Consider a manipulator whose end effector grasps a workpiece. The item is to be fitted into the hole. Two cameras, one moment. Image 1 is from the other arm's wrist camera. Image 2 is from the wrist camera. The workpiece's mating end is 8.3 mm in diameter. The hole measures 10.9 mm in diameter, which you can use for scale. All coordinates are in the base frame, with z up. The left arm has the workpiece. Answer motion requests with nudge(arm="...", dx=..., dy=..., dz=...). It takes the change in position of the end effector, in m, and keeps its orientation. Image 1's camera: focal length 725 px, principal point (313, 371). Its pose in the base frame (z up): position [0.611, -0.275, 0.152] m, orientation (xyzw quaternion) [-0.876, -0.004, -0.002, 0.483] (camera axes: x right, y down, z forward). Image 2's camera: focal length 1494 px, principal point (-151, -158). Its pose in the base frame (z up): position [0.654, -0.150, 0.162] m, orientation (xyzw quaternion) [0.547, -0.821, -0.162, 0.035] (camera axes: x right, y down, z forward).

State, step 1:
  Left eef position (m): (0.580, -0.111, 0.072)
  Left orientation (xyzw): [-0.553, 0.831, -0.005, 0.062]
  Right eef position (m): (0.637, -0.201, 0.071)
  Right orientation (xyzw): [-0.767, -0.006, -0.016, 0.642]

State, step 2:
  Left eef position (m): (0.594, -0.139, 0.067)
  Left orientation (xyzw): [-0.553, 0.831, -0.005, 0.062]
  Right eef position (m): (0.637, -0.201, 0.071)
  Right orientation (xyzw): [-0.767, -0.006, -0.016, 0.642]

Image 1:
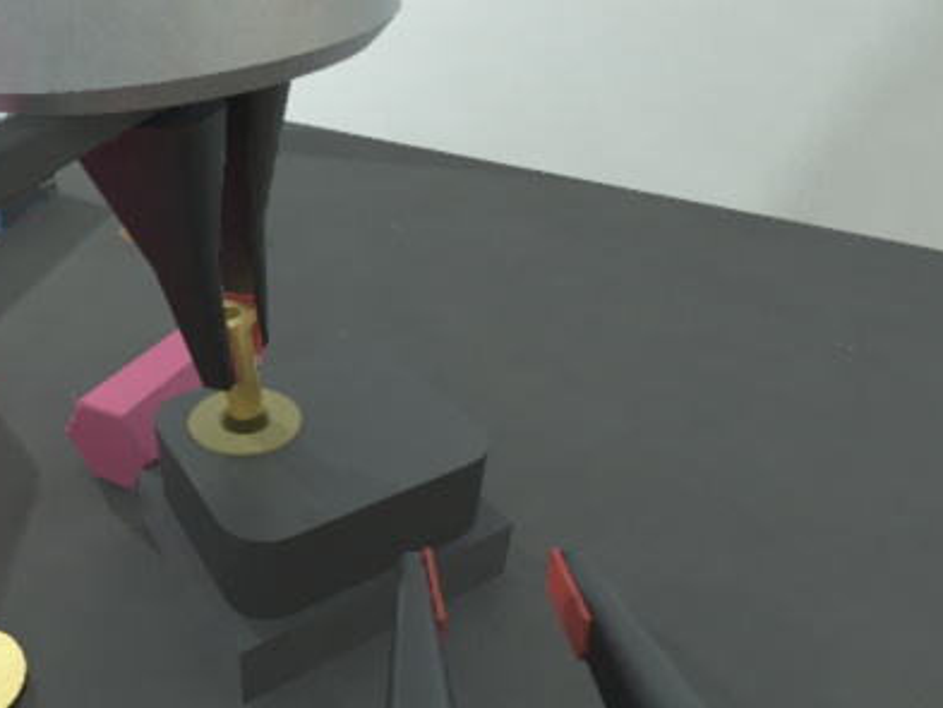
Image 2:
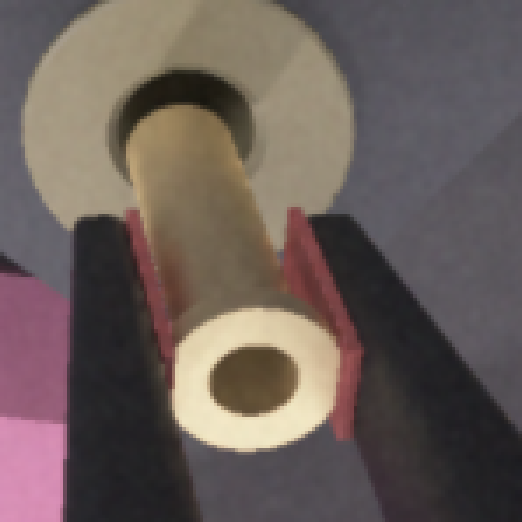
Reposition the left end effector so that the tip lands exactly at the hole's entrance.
nudge(arm="left", dx=0.000, dy=-0.001, dz=-0.002)
